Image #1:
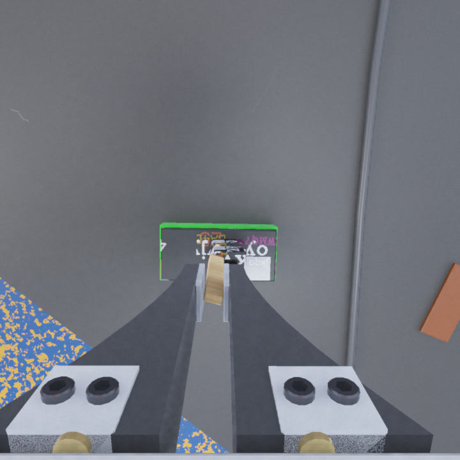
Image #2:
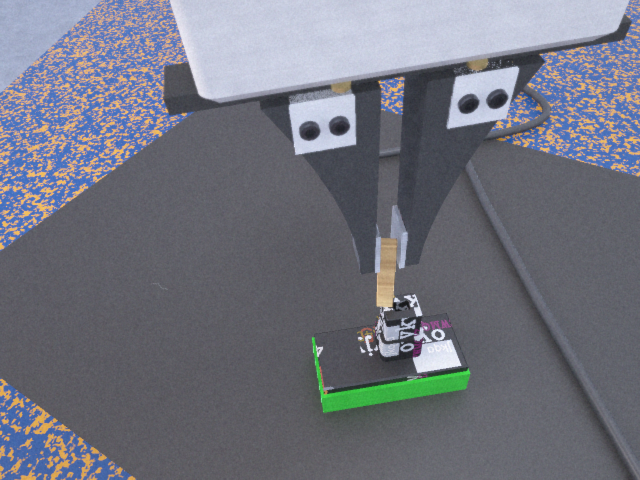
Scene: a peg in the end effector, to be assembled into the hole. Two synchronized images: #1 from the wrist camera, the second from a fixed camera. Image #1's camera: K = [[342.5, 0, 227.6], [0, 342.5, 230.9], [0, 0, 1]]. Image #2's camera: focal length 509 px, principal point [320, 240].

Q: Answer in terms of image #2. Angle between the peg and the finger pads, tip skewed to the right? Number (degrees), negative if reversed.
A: 0

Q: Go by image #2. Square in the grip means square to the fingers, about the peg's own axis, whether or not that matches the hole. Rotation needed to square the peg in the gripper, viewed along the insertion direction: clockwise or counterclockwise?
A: Counterclockwise

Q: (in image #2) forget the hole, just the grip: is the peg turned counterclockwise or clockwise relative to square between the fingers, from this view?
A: clockwise

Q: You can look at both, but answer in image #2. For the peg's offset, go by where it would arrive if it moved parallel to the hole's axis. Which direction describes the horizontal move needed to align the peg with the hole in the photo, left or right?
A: Right

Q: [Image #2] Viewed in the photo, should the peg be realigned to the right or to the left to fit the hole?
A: Right

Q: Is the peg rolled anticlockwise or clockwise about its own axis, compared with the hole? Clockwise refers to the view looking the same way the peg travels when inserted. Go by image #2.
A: clockwise

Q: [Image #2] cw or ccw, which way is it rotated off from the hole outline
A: cw

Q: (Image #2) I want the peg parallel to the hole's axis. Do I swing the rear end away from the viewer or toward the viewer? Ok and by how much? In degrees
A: 7° away
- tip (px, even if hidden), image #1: [216, 259]
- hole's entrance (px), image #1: [229, 264]
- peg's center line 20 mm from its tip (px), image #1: [215, 273]
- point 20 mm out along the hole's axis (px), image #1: [232, 274]
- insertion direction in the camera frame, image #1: [-0.05, -0.13, 0.99]
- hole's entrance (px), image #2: [401, 305]
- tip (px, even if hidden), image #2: [384, 303]
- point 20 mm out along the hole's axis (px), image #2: [403, 276]
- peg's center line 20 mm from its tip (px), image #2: [385, 278]
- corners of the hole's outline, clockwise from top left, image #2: [390, 302], [408, 299], [411, 309], [393, 312]
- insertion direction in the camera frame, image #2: [0.06, 0.70, 0.71]
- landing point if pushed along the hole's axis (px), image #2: [384, 303]
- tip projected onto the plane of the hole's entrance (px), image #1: [216, 259]

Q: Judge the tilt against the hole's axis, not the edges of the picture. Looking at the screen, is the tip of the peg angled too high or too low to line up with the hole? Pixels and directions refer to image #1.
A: Too high

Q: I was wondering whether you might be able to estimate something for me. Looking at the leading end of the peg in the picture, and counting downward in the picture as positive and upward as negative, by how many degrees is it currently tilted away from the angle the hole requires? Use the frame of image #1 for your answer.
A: -7°
